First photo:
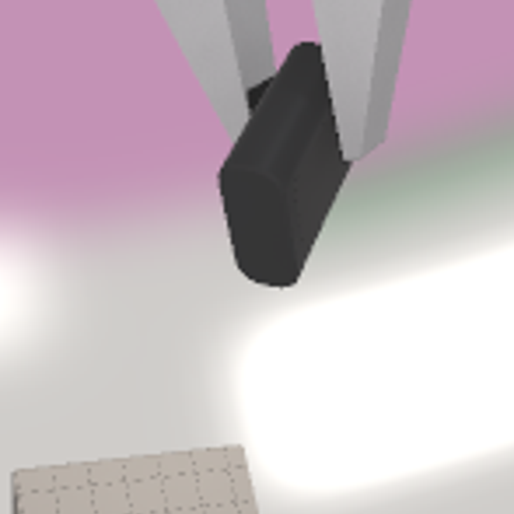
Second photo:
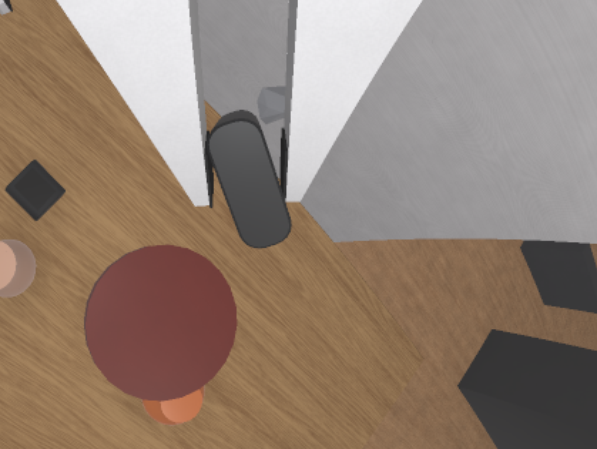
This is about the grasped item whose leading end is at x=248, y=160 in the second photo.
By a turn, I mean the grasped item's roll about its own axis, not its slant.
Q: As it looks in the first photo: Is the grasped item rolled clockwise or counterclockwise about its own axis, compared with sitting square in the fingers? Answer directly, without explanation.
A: clockwise
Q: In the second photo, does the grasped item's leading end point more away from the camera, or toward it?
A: away
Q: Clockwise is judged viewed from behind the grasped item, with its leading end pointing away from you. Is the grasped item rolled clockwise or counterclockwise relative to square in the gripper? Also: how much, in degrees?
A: counterclockwise, 17°
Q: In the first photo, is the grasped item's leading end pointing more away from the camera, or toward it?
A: toward
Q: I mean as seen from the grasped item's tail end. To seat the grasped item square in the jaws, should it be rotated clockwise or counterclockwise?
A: clockwise
